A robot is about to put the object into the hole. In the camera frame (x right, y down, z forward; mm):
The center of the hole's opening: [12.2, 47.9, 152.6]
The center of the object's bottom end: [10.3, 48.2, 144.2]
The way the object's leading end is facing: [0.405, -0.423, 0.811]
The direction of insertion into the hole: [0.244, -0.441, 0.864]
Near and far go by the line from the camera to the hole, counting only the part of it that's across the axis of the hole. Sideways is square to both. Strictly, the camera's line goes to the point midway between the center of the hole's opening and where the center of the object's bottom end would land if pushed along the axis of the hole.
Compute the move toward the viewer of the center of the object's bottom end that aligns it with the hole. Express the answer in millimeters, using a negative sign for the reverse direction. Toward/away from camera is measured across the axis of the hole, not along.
-3.5
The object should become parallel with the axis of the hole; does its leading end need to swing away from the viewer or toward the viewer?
away
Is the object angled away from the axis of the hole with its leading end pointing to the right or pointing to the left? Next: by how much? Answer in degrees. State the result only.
right, 10°
